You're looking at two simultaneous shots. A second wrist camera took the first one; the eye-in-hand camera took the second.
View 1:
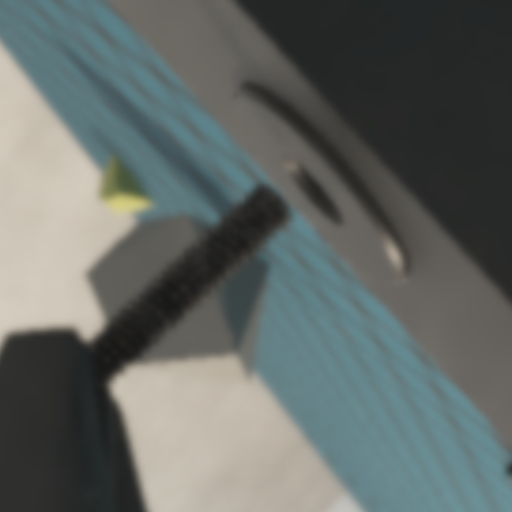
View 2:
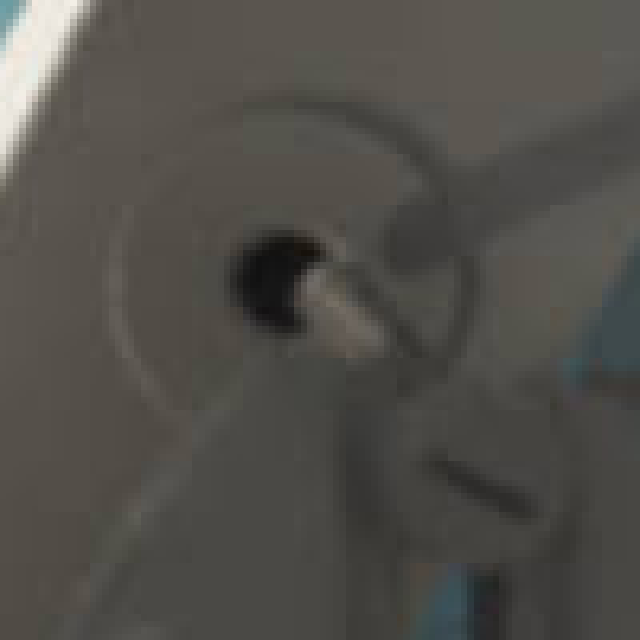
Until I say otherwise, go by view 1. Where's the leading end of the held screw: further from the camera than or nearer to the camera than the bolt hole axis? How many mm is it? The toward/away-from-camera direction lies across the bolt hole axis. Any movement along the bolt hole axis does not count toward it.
1.5 mm nearer

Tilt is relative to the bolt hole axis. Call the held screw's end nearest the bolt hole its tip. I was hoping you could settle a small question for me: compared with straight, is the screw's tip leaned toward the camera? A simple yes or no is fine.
No

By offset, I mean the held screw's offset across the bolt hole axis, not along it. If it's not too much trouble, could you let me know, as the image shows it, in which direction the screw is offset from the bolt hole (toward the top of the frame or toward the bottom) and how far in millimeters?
Toward the top of the frame, 1.2 mm
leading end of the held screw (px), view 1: x=276, y=201
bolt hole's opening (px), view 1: x=313, y=191
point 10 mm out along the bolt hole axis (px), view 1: x=211, y=279
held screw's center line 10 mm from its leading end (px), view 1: x=176, y=292
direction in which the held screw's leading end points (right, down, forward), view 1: [0.74, -0.67, 0.06]
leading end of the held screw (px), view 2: x=334, y=295
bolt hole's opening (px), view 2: x=290, y=286
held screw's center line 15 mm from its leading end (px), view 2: x=403, y=386
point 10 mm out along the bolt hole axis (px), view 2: x=311, y=323
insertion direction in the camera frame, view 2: [-0.17, -0.28, 0.95]
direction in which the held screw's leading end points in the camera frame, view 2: [-0.26, -0.37, 0.90]
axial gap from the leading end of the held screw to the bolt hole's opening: 2.9 mm
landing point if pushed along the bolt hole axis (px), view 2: x=328, y=285
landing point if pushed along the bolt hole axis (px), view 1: x=305, y=175

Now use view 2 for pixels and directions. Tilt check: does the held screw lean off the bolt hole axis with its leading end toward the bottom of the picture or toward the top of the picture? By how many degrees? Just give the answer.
6° up

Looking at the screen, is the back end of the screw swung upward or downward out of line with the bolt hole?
downward
